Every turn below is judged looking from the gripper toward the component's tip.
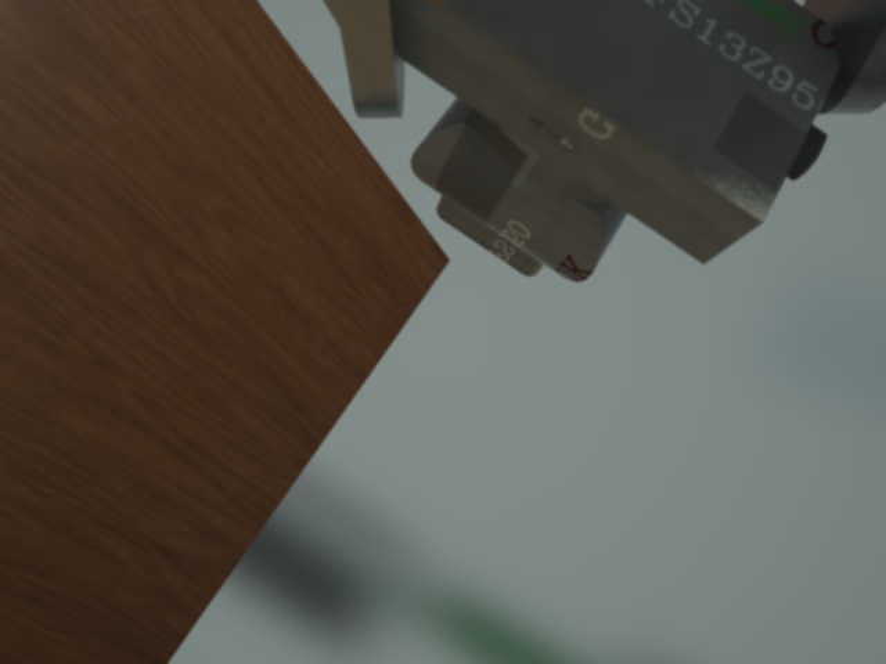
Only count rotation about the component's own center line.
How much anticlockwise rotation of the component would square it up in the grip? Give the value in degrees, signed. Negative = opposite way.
32
